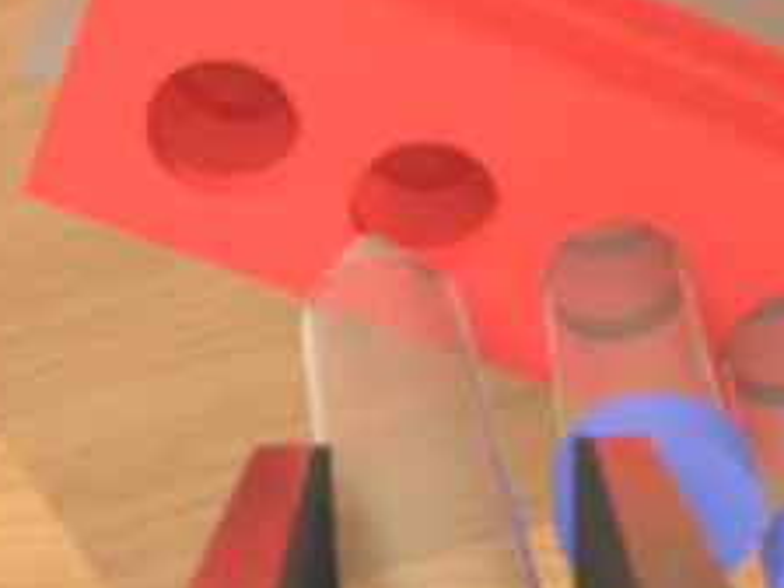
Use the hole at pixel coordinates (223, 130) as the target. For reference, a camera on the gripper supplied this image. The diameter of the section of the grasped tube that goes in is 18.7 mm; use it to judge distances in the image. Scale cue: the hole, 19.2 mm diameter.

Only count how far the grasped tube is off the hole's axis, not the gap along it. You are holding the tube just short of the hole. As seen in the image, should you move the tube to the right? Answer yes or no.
No

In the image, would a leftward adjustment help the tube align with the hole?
Yes

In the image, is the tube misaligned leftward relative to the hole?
No

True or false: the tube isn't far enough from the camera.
False

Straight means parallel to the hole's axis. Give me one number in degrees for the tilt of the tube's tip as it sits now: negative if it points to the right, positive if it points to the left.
+7°

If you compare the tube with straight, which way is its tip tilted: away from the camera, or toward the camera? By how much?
Away from the camera, 2 degrees
